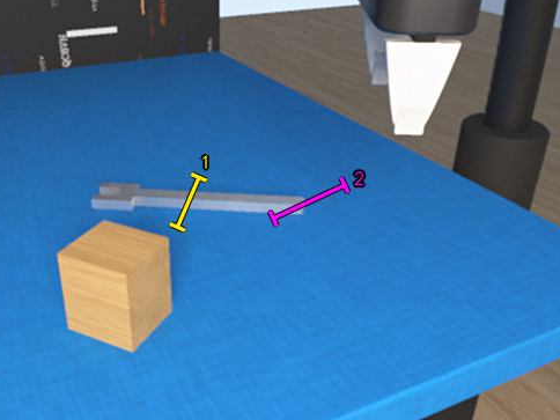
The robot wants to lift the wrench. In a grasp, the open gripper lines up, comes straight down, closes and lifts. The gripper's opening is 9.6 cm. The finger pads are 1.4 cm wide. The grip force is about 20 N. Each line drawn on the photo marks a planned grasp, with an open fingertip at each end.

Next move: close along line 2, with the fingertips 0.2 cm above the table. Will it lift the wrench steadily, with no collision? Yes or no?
No
